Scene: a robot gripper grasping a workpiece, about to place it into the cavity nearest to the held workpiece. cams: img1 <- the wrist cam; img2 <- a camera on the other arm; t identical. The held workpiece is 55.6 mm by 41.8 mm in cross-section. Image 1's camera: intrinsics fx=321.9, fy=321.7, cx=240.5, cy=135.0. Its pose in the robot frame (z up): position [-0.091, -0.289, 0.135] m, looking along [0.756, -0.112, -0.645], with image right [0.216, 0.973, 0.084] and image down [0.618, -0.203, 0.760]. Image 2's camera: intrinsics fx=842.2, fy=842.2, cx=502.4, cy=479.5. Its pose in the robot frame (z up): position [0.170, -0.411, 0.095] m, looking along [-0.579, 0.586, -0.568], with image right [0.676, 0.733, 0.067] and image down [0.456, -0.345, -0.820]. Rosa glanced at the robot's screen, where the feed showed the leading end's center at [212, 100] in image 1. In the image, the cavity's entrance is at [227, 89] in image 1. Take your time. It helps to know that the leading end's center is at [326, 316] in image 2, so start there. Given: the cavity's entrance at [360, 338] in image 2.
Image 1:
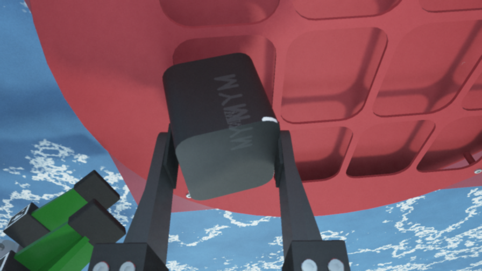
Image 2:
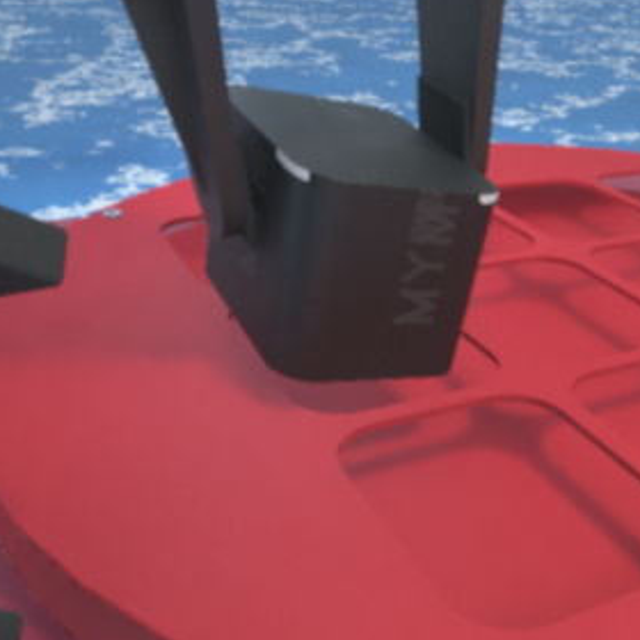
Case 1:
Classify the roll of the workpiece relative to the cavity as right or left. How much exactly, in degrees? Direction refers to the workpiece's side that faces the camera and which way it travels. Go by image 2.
right, 1 deg
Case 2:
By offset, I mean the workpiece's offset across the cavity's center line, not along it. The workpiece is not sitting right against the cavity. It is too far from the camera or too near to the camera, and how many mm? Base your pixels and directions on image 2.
Too near to the camera, by 3.3 mm.
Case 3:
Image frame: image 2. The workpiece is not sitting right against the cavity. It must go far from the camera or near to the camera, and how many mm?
Far from the camera, by 3.3 mm.
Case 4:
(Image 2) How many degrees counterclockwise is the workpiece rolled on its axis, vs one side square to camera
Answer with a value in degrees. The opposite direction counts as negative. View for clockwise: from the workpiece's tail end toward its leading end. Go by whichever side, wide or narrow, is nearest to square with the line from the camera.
26
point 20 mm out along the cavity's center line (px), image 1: [229, 117]
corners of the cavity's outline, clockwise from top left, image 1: [168, 40], [277, 32], [270, 126], [188, 132]
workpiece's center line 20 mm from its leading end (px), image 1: [221, 131]
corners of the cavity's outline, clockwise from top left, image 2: [215, 304], [397, 276], [520, 376], [307, 424]
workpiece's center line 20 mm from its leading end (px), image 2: [340, 230]
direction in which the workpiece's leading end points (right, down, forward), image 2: [-0.26, 0.80, 0.54]
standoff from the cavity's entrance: 7.0 mm
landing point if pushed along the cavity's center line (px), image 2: [328, 344]
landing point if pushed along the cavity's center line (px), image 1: [211, 91]
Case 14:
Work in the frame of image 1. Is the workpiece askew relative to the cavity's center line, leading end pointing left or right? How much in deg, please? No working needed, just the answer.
left, 10 deg
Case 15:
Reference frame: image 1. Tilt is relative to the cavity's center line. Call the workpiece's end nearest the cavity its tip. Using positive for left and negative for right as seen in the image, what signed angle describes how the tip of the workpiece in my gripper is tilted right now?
10°
